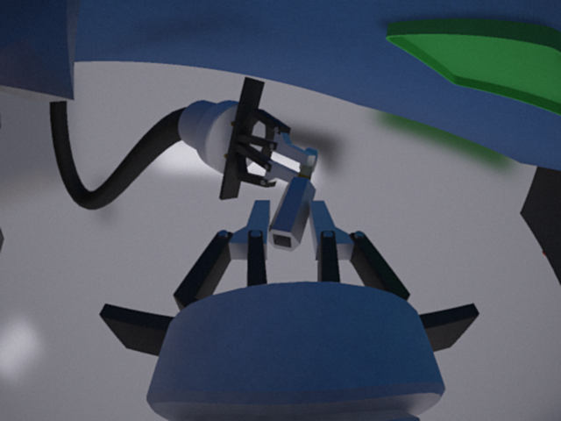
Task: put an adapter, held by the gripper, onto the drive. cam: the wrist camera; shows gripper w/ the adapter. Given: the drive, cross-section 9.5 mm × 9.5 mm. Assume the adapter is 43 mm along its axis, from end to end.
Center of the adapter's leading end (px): (301,187)
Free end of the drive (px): (303,181)
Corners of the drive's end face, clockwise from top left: (298,173), (311,177), (307,189), (294,185)
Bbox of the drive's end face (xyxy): [294, 173, 311, 189]
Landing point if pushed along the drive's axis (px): (303,181)
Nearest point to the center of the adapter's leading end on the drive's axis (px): (301,187)
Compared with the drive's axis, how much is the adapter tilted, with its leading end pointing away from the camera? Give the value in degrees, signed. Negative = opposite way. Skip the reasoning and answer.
-26
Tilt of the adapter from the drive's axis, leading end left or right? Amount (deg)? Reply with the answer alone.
Right, 2°
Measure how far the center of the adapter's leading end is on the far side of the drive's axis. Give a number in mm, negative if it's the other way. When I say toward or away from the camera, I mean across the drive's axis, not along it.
0
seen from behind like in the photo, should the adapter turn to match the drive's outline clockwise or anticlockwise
clockwise
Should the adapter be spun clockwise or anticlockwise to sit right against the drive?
clockwise
